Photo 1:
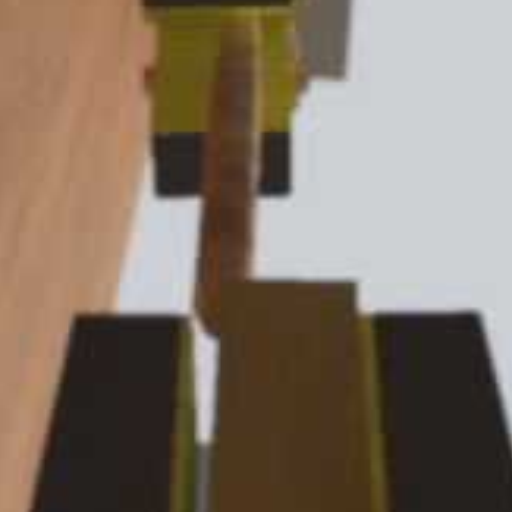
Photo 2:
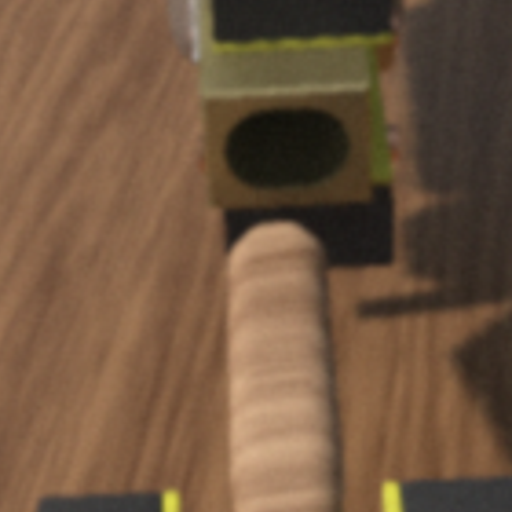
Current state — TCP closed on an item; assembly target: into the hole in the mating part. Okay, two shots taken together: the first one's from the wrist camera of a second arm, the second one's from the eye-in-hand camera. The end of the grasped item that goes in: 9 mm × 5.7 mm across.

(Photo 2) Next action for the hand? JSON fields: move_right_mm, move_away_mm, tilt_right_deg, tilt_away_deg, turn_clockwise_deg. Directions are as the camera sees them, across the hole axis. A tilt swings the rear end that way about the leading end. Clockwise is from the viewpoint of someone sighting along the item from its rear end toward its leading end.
{"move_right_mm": 1.5, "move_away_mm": -6.6, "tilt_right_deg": 0, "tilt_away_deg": 0, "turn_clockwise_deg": 6}
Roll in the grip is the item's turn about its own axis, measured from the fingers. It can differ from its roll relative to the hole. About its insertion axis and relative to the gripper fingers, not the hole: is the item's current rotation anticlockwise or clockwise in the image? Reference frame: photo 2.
anticlockwise
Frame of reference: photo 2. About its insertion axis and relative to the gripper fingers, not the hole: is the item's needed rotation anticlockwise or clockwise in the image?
clockwise
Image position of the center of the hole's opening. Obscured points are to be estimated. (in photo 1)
(289, 343)
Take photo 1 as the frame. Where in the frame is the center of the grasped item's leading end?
(220, 319)
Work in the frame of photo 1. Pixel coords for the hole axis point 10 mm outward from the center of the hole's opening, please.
(290, 276)
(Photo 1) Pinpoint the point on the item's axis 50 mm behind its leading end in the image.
(238, 50)
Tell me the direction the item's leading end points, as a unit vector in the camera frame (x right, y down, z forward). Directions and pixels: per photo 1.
[-0.04, 0.58, -0.81]
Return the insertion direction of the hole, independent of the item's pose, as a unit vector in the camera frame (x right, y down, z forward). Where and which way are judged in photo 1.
[-0.04, 0.58, -0.81]
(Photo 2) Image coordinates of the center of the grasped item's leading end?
(275, 240)
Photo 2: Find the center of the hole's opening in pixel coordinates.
(287, 149)
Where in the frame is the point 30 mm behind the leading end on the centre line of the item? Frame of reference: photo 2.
(285, 426)
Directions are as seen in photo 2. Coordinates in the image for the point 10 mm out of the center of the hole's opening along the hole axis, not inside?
(290, 201)
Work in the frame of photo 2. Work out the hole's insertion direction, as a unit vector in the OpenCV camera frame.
[0.02, -0.56, 0.83]
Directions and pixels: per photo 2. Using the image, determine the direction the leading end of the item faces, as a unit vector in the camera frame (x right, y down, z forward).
[0.02, -0.56, 0.83]
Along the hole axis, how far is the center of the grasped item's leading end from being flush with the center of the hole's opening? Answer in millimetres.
5.2 mm
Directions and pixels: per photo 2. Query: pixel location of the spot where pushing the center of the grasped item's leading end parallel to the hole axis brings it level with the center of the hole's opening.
(274, 212)
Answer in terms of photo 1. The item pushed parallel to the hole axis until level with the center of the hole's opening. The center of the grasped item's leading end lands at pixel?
(218, 354)
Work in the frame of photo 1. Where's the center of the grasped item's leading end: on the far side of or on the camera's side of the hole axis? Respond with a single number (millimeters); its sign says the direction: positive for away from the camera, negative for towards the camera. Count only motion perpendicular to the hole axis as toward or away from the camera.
+1.8
